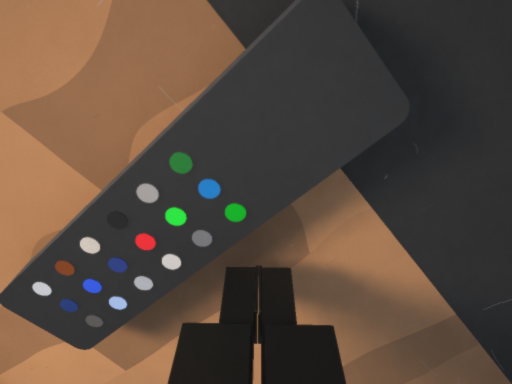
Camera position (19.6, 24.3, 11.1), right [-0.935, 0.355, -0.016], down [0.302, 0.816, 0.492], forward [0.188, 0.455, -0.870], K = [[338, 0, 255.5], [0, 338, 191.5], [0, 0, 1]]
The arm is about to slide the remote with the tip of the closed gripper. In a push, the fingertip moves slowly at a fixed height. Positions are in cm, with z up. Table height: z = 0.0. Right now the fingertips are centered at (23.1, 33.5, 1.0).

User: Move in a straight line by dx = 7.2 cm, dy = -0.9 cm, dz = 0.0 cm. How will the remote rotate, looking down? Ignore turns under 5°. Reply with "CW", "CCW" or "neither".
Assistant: CW

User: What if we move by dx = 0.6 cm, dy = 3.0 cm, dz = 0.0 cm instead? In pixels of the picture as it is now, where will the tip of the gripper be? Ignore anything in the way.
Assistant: (269, 331)
